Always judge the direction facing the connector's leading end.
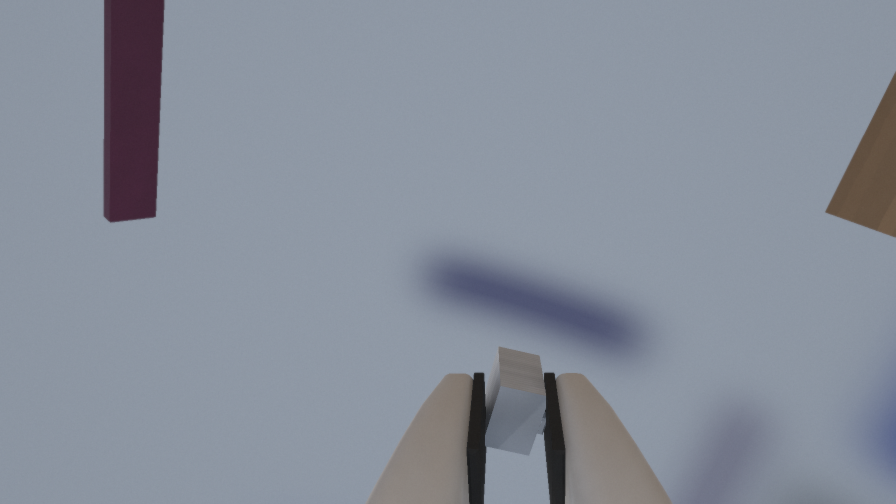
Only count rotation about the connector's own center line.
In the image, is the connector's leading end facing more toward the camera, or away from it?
away
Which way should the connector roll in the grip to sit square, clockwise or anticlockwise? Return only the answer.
clockwise
